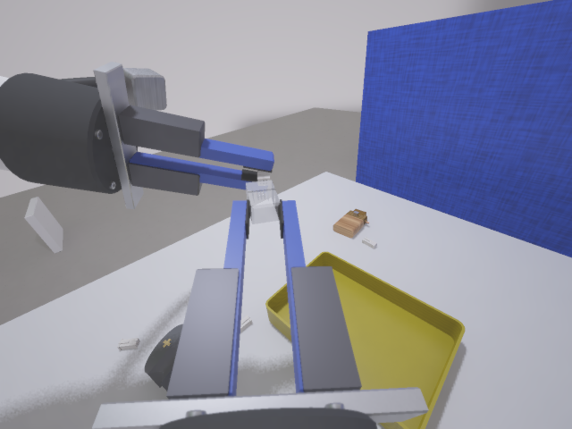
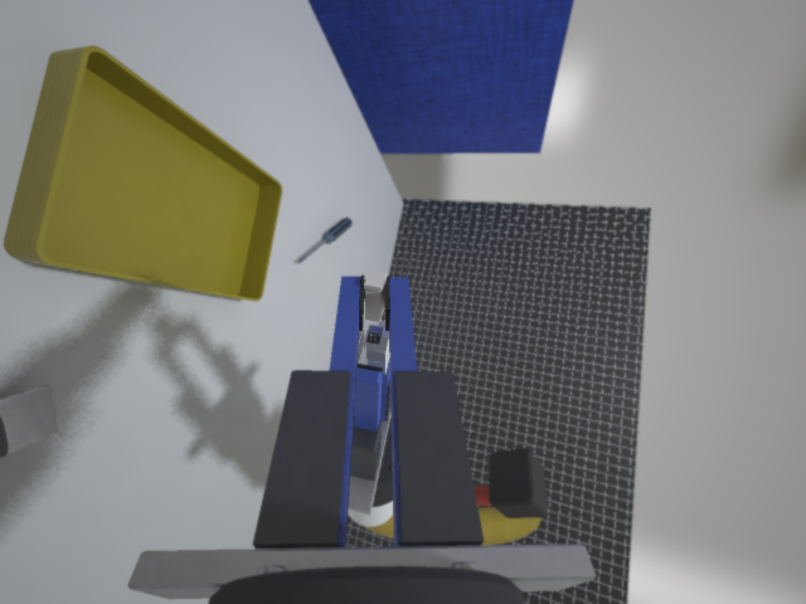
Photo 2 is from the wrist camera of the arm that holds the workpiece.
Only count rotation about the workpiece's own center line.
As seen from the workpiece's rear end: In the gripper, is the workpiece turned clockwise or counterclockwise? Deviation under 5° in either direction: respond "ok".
clockwise

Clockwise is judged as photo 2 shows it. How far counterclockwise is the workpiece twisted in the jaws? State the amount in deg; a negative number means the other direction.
-15

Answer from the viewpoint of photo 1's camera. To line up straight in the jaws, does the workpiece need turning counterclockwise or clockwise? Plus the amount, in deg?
clockwise, 15°

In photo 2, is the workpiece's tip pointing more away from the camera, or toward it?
away

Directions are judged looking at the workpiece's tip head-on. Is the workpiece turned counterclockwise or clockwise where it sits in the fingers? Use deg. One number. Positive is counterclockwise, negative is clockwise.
15
